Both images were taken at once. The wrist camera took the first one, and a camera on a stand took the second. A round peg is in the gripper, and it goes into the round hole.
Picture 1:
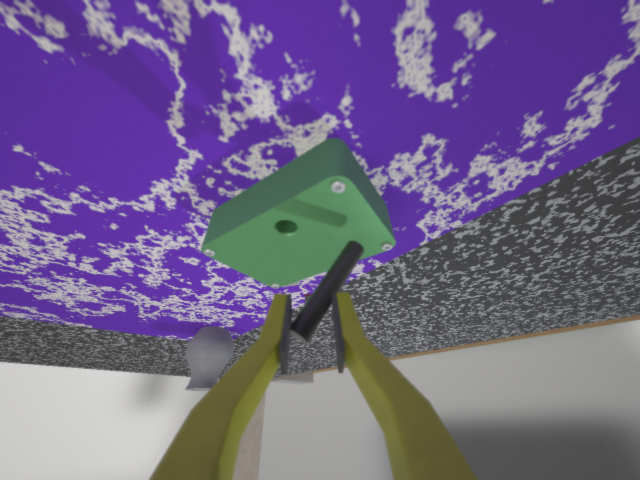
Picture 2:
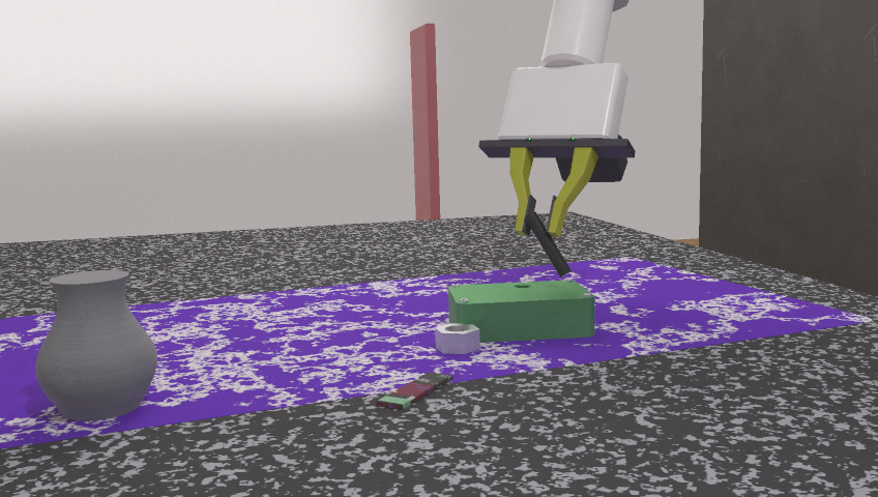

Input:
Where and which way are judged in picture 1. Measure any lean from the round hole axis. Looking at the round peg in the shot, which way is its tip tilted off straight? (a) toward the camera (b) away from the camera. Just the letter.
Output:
b
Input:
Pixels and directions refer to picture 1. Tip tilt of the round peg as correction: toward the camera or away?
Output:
As correction, the tip should be tilted 2° toward the camera.
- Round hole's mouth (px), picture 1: [286, 228]
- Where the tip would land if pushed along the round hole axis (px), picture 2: [566, 289]
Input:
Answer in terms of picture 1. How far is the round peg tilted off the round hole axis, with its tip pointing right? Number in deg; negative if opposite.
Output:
33
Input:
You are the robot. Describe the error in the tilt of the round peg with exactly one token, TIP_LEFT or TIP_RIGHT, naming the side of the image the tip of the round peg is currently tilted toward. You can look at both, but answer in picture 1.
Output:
TIP_RIGHT
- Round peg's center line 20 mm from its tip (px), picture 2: [551, 249]
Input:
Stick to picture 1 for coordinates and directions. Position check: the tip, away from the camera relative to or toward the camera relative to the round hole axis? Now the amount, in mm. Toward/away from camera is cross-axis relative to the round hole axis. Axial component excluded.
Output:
2.5 mm away
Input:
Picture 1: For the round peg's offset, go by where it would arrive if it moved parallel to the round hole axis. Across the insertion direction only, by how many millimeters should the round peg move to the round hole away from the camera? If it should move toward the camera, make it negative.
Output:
-2.5 mm
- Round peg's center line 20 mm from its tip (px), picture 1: [335, 278]
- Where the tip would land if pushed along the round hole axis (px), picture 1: [353, 229]
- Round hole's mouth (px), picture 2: [522, 286]
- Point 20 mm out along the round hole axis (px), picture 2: [522, 258]
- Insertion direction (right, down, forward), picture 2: [0.03, 0.99, 0.16]
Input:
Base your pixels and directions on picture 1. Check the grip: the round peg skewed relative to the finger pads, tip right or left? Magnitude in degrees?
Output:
33 degrees right
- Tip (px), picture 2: [566, 274]
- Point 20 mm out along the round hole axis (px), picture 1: [283, 262]
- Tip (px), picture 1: [355, 247]
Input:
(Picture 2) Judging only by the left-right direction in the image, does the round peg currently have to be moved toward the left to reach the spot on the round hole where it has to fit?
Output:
Yes
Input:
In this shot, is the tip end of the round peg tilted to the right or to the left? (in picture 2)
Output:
It's tilted to the right.
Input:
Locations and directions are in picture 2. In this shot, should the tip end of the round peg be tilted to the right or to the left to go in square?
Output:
It should be tilted to the left.
